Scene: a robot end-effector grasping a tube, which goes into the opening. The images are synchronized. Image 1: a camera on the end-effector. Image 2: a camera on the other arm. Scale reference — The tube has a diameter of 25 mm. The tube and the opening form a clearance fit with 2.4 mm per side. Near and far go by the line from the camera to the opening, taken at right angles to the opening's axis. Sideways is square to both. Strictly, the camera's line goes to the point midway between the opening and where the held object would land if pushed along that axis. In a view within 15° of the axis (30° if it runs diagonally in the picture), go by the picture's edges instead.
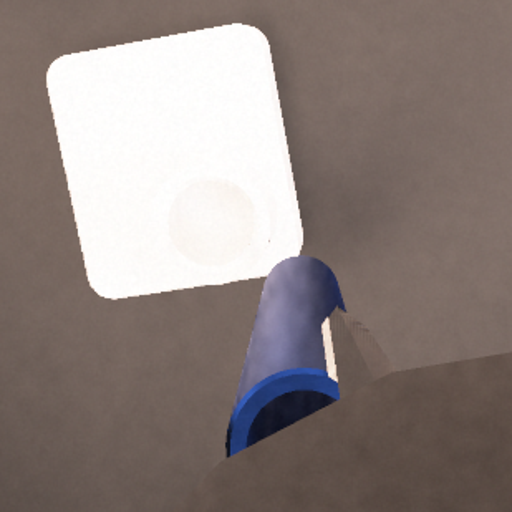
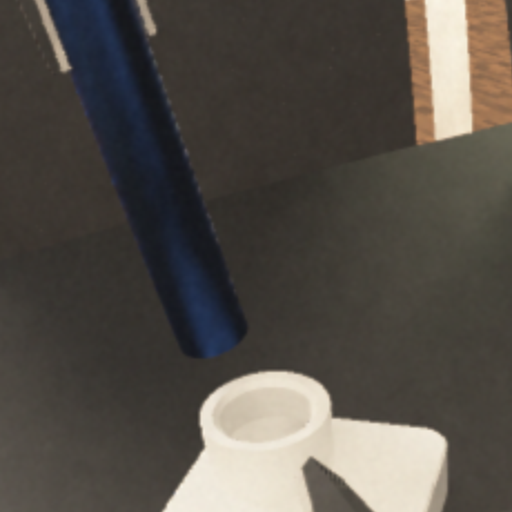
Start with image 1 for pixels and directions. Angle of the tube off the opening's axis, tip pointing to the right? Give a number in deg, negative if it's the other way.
-1
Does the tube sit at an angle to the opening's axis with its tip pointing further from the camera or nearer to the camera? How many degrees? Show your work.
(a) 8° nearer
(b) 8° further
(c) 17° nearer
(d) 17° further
If it were straight, the tube would be seen about 18° from end-on
It's seen about 10° from end-on
Its back end leans 18 - 10 = 8° nearer to the camera, so its tip points further from the camera
Final answer: b
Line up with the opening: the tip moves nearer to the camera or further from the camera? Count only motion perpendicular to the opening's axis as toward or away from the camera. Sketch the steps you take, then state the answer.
Image 1: tip at (301, 293), opening at (209, 225)
Image 2: tip at (213, 335), opening at (264, 409)
Let g be the gap along the axis, d the offset away from image 1's camera, and s the offset to the right in image 1
s ≈ 37.5 mm
In image 1 it looks -3.3 mm out along the axis: 0.29 g + 0.93 d - 0.23 s = -3.3
In image 2 it looks 27.8 mm out along the axis: 0.81 g + 0.25 d + 0.53 s = 27.8
Solving: g = 8.9 mm, d = 3.0 mm
Final answer: nearer
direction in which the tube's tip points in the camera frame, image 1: [0.00, 0.00, 1.00]
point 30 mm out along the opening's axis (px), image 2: (251, 328)
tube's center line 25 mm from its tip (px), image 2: (190, 275)
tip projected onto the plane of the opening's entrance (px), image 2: (217, 356)
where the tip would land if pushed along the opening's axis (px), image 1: (303, 285)
